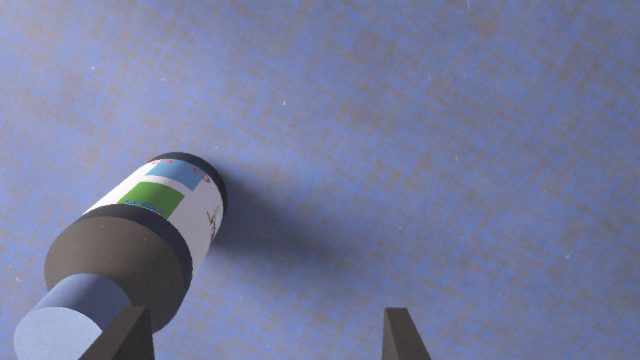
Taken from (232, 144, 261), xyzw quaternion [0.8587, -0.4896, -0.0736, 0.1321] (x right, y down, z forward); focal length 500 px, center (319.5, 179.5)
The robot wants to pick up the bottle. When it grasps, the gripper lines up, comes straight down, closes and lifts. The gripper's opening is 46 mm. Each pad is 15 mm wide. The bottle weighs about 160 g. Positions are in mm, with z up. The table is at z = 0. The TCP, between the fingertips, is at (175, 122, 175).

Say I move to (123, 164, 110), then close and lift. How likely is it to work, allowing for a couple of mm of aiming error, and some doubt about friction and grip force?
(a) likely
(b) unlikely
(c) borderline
a

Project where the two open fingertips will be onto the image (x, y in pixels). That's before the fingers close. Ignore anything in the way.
(31, 282) and (168, 282)

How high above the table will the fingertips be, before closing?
110 mm
